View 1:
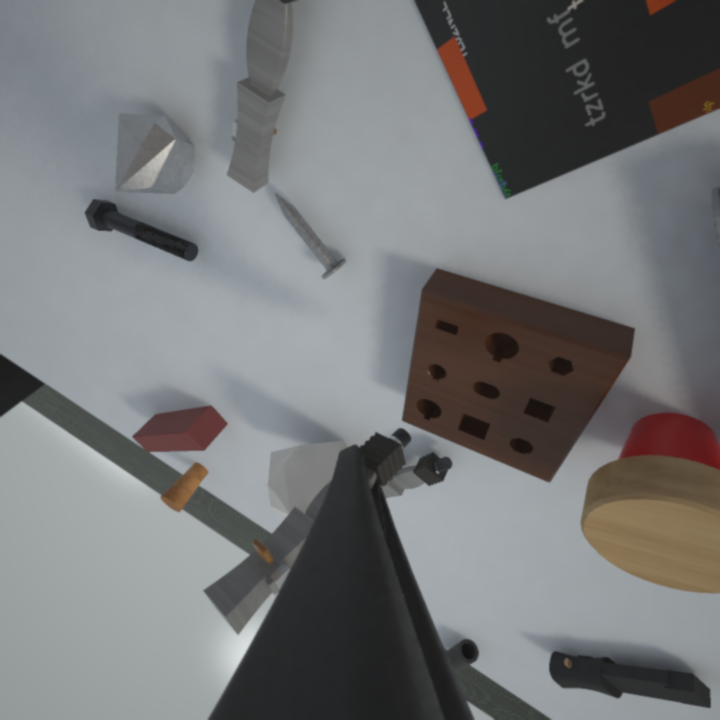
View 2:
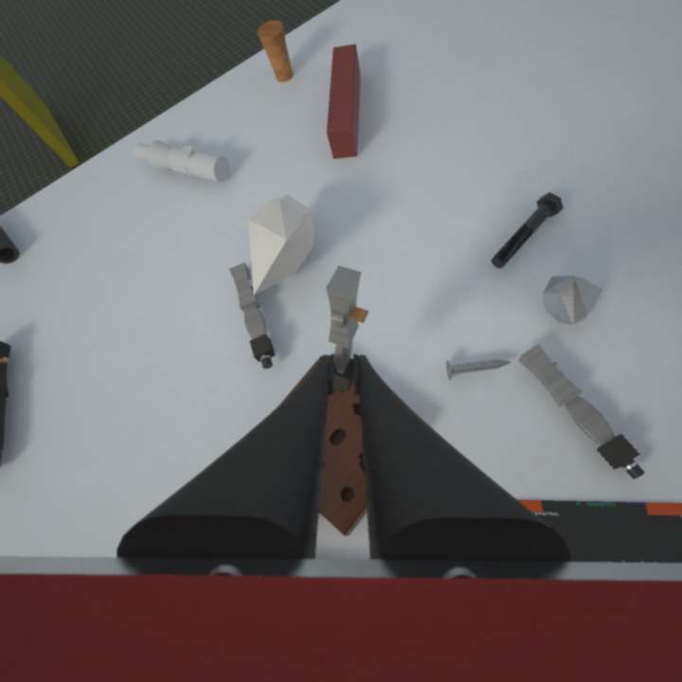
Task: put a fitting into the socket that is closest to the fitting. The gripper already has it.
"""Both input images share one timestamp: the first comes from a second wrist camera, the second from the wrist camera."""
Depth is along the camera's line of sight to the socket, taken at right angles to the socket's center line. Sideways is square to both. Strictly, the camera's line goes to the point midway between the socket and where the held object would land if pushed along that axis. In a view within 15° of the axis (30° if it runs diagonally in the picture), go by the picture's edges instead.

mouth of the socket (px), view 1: [436, 371]
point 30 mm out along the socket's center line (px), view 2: [350, 392]
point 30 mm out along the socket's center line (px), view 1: [402, 436]
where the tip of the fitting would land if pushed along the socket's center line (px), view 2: [352, 401]
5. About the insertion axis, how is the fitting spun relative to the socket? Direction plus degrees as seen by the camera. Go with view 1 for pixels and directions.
CCW 19°
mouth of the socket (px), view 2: [359, 409]
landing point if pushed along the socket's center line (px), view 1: [433, 381]
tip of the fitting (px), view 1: [404, 434]
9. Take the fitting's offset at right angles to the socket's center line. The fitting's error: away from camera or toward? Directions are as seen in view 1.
Away from the camera.
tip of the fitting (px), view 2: [343, 386]
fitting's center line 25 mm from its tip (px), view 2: [343, 356]
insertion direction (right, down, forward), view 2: [0.18, 0.39, 0.90]
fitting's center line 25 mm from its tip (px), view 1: [350, 486]
